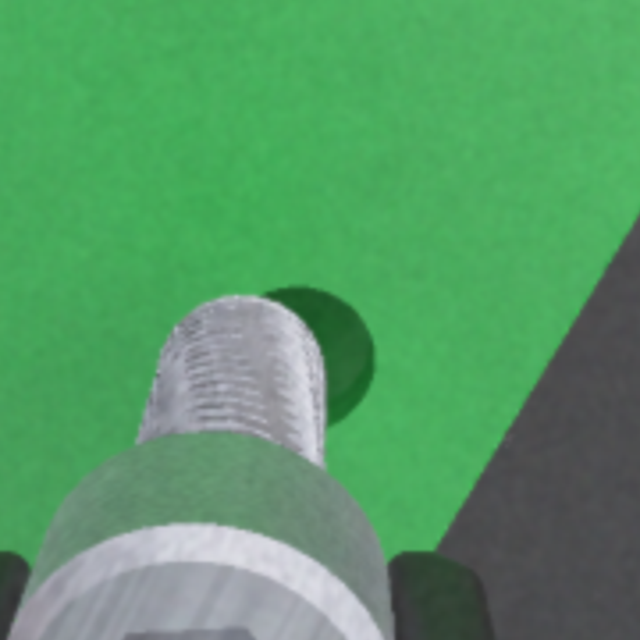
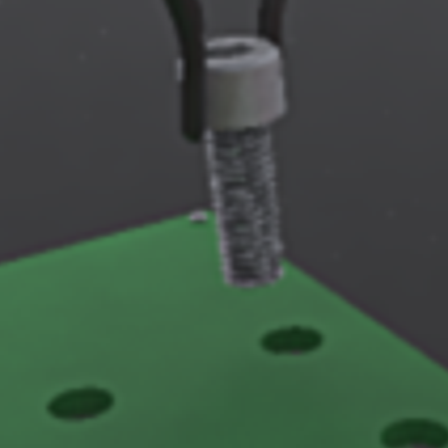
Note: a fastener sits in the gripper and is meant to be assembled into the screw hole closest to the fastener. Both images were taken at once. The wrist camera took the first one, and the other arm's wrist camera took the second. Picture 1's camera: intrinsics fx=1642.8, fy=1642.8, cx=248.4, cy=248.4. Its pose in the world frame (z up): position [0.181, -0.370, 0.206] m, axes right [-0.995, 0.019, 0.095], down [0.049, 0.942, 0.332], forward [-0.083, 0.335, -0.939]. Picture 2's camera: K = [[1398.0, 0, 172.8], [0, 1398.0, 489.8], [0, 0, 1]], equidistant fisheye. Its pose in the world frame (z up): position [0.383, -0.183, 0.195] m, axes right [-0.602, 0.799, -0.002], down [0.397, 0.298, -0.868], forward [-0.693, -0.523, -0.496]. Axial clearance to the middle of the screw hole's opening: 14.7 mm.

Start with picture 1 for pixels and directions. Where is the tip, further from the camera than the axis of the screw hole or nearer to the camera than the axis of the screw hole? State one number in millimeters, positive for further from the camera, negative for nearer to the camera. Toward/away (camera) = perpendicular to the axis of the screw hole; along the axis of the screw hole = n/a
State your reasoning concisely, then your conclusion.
Picture 1: tip at [242, 369], screw hole at [297, 361]
Picture 2: tip at [253, 276], screw hole at [291, 340]
Let g be the gap along the axis, d the offset away from picture 1's camera, and s the offset to the right in picture 1
s ≈ -4.2 mm
In picture 1 it looks 0.3 mm out along the axis: 0.35 g + 0.94 d + 0.04 s = 0.3
In picture 2 it looks 12.8 mm out along the axis: 0.9 g - 0.24 d + 0.37 s = 12.8
Solving: g = 14.6 mm, d = -4.9 mm
So: -4.9
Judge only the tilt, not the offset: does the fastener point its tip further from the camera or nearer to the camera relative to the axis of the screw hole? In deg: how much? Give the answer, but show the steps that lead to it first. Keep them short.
If it were straight, the fastener would be seen about 21° from end-on
It's seen about 21° from end-on
Its back end leans 21 - 21 = 0°
So: 0°
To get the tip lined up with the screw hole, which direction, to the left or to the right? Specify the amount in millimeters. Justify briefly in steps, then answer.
Tip at [242, 369], screw hole at [297, 361]
Gap along the axis ≈ 14.7 mm
Pushed straight in, it lands at [243, 304]
Its miss has a component of 52.1 px to the left
Scale that way ≈ 12.35 px/mm
Offset = 52.1 / 12.35 = 4.2 mm
So: right, 4.2 mm
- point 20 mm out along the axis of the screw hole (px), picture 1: [305, 461]
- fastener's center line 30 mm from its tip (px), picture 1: [216, 563]
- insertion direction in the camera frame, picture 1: [0.00, -0.29, 0.96]
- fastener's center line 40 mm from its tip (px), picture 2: [230, 79]
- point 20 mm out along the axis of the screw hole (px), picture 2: [285, 247]
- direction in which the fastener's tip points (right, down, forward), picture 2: [0.13, 0.82, 0.56]
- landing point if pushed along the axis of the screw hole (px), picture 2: [258, 344]
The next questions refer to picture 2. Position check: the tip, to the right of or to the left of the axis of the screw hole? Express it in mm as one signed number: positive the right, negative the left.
-6.6
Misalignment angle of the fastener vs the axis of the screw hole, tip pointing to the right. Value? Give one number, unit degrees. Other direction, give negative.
2
